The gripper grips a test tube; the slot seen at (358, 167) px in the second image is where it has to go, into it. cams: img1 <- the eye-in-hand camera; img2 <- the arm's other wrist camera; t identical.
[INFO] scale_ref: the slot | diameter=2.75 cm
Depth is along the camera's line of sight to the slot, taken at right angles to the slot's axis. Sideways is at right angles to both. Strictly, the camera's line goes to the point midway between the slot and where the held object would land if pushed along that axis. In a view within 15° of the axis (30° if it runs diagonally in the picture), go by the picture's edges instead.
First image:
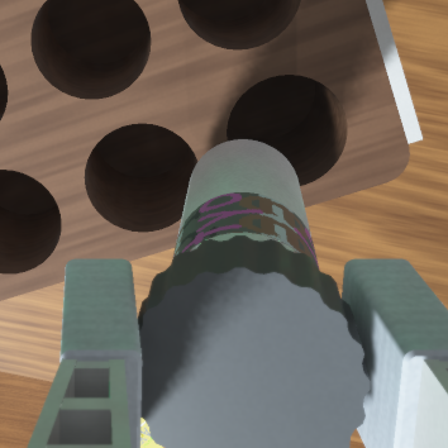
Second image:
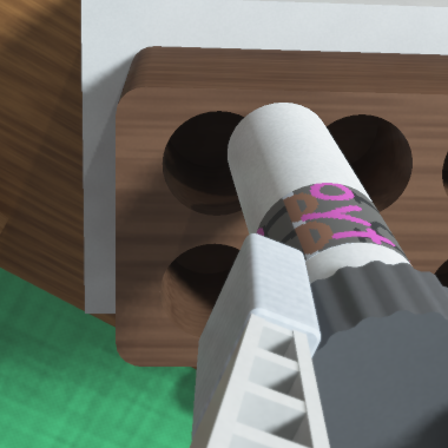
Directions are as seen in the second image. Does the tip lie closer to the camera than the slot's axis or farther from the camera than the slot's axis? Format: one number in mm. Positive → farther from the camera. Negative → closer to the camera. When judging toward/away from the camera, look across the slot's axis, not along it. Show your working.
The second image: tip at [278, 148], slot at [358, 167]
The first image: tip at [243, 191], slot at [142, 178]
Let g be the gap along the axis, d the offset away from the second image's camera, and s the offset to the right in the second image
s ≈ -15.4 mm
In the second image it looks -13.4 mm out along the axis: 0.41 g + 0.91 d + 0.09 s = -13.4
In the first image it looks 2.6 mm out along the axis: 0.37 g - 0.61 d + 0.7 s = 2.6
Solving: g = 8.3 mm, d = -16.9 mm
Answer: -16.9
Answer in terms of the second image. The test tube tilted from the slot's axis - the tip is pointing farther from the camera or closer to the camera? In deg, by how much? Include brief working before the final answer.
If it were straight, the test tube would be seen about 20° from end-on
It's seen about 29° from end-on
Its rear end leans 29 - 20 = 9° farther from the camera, so its tip points closer to the camera
Answer: 9° closer
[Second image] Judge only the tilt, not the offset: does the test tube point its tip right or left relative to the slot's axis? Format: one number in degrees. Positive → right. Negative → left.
-1
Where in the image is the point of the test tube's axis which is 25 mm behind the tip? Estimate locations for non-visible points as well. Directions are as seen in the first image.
[244, 230]
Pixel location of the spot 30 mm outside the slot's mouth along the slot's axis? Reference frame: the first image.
[142, 234]
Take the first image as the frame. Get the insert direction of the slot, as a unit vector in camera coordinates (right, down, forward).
[0.06, -0.24, 0.97]
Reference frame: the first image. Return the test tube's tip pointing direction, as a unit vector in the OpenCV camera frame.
[0.19, -0.15, 0.97]
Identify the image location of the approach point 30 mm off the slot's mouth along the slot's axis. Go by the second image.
[389, 216]
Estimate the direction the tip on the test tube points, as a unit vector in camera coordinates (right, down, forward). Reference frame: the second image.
[-0.14, -0.38, 0.91]
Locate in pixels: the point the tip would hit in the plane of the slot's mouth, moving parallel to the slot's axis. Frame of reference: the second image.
[274, 138]
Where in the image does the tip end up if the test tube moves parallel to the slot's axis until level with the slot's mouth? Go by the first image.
[239, 177]
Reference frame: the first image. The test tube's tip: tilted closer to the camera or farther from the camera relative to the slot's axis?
Farther
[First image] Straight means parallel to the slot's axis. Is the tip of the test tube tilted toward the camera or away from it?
away
